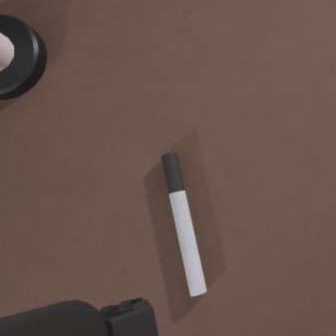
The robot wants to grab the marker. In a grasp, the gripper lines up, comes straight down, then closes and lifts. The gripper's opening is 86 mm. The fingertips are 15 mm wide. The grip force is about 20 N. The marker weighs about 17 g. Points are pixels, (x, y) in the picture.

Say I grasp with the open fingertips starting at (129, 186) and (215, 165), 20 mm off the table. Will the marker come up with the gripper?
No
